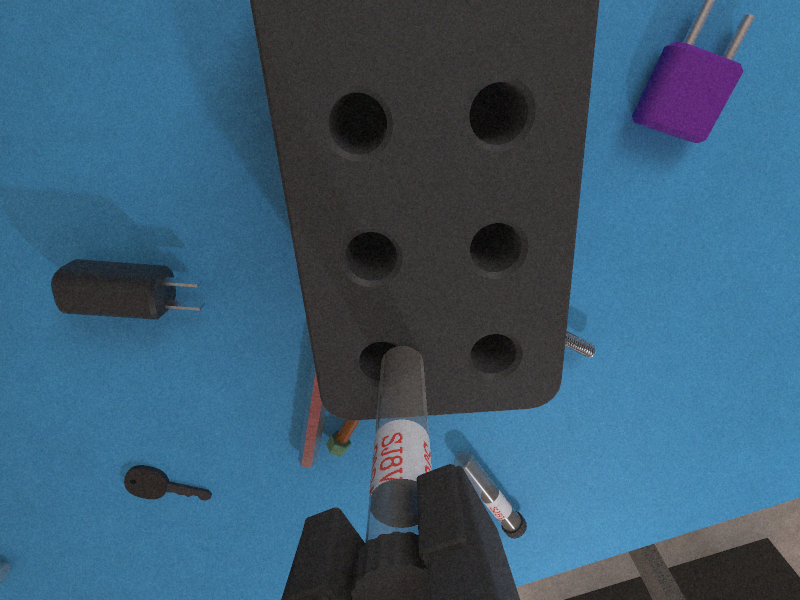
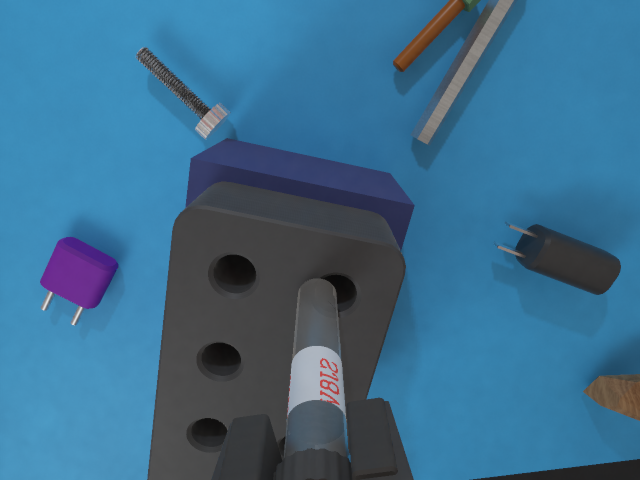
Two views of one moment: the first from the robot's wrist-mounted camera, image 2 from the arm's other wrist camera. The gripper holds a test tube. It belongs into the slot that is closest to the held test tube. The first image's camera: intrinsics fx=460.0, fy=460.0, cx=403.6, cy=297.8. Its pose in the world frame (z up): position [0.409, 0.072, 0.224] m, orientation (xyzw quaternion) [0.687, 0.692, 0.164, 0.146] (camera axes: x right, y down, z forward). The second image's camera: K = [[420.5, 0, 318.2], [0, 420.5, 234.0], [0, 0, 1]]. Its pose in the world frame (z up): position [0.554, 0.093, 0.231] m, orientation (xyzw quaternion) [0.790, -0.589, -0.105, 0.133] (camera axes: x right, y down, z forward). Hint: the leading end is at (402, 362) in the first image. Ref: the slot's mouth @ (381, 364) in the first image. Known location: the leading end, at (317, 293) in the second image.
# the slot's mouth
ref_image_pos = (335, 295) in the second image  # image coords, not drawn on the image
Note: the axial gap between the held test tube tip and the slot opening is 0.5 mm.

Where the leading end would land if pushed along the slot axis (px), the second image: (317, 293)
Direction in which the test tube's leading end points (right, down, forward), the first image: [0.00, -0.38, 0.92]
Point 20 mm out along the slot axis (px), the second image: (337, 327)
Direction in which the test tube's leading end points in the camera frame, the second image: [0.00, -0.38, 0.92]
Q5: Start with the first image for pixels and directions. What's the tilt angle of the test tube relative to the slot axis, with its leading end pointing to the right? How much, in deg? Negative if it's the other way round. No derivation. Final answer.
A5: 1.4
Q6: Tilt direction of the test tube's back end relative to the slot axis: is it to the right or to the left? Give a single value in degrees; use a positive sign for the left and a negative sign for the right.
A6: 1.4
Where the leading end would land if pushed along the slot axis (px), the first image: (402, 362)
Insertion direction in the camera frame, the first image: [-0.02, -0.43, 0.90]
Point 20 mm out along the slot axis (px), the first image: (380, 405)
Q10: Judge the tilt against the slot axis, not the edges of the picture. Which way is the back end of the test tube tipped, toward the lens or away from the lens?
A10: Toward the lens
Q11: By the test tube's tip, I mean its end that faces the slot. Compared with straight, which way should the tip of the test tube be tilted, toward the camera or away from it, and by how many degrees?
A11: Toward the camera, 2.8°
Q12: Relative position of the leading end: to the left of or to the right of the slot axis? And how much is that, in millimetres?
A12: Right, 6.4 mm
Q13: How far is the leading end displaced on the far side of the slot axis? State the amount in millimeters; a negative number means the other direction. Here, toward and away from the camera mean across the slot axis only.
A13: -0.8
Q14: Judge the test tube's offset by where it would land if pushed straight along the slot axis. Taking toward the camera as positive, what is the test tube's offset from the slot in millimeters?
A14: 0.8 mm
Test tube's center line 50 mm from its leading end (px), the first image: (401, 484)
